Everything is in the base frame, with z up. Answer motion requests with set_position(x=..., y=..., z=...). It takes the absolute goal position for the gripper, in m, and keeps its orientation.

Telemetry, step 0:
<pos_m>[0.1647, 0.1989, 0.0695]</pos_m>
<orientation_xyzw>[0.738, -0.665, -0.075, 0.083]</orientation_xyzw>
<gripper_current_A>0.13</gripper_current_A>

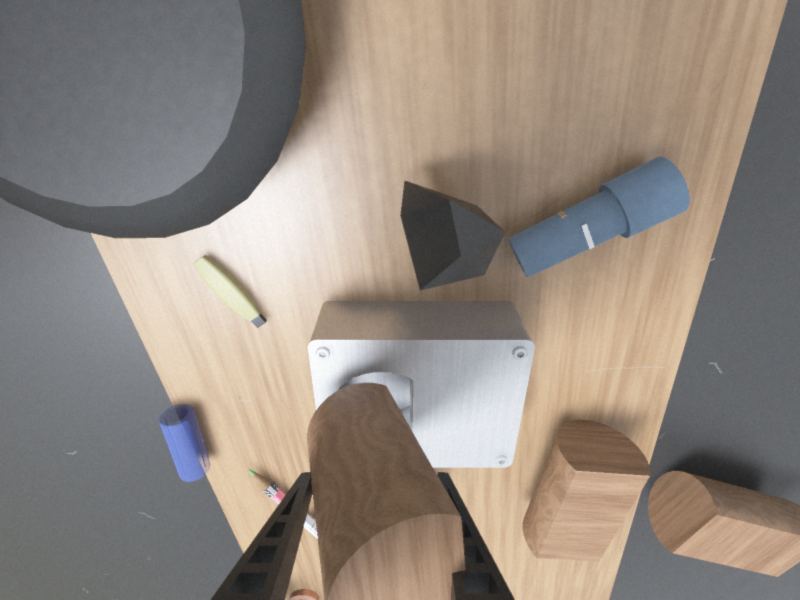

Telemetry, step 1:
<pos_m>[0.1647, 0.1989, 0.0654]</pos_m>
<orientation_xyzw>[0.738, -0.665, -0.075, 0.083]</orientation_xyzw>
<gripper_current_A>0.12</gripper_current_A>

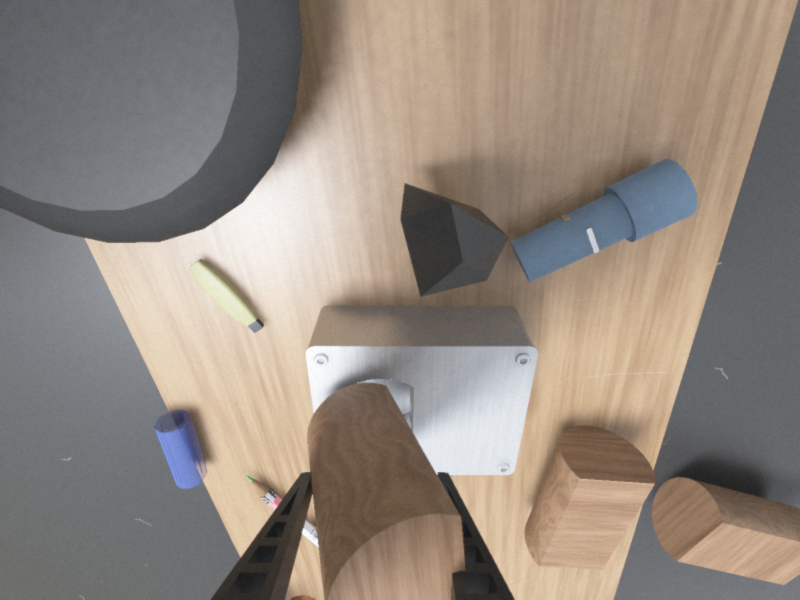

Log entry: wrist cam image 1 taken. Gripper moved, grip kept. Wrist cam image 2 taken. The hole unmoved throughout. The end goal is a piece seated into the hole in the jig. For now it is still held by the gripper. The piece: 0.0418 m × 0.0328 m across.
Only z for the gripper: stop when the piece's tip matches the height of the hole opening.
set_position(x=0.1647, y=0.1989, z=0.0569)
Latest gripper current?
0.12 A
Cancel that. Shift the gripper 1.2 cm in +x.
set_position(x=0.1767, y=0.1989, z=0.0654)
